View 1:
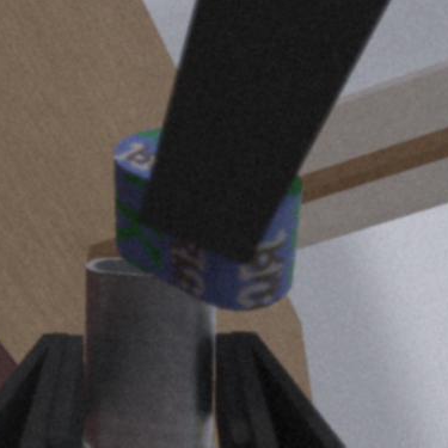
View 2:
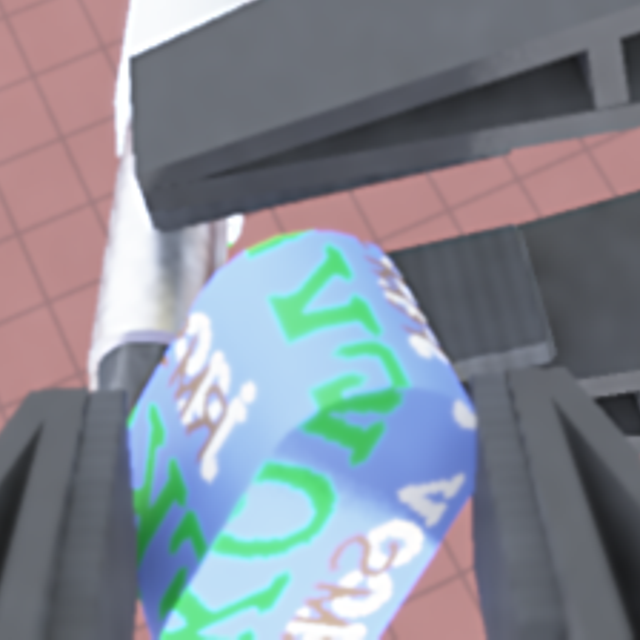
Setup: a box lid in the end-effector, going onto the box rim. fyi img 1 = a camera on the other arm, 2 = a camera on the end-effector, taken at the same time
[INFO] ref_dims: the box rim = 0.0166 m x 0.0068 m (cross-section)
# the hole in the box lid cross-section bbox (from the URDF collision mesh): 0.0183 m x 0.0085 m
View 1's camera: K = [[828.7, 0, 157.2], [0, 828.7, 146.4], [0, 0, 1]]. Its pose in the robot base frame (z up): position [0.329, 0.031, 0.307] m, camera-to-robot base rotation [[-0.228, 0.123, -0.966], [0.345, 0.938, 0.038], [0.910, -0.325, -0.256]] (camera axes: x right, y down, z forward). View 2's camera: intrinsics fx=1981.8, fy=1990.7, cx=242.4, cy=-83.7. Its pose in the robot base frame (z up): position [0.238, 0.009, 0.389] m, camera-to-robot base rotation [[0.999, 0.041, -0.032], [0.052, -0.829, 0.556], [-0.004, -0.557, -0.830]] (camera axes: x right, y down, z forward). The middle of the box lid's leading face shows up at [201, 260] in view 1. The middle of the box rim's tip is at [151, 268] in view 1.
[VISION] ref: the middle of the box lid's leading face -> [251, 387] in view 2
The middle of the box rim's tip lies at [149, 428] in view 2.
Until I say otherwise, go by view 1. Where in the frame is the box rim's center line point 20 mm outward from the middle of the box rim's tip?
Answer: [154, 109]

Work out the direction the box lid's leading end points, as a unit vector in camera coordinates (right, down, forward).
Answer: [-0.01, 0.89, 0.46]

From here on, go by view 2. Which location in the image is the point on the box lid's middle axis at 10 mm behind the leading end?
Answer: [307, 519]

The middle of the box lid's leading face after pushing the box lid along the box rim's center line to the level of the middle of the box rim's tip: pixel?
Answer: [254, 345]

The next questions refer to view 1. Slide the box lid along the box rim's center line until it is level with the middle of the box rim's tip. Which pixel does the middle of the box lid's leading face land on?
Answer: [200, 287]

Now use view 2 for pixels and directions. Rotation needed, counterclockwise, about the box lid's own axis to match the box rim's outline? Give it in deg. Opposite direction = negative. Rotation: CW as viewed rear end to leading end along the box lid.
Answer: 29

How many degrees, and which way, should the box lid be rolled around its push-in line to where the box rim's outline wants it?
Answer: 29° counterclockwise.

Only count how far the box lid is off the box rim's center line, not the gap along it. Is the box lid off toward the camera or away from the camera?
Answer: toward the camera

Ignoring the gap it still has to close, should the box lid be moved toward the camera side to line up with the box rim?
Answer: No

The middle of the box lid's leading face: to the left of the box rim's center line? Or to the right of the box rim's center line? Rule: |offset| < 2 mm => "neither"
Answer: Right

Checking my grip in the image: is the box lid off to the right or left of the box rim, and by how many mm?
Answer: Right, 5.6 mm

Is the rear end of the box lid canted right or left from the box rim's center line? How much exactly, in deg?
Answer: 19 deg right

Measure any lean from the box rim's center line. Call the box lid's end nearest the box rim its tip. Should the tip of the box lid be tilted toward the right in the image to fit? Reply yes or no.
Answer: yes

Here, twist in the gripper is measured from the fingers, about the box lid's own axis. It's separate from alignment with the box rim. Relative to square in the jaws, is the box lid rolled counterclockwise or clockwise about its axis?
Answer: Clockwise

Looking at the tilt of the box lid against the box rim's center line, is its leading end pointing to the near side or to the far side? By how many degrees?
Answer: 5 deg to the far side

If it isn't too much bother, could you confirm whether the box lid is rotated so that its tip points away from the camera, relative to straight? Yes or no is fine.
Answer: Yes

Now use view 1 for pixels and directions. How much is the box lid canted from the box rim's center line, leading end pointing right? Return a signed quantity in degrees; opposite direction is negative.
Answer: 0
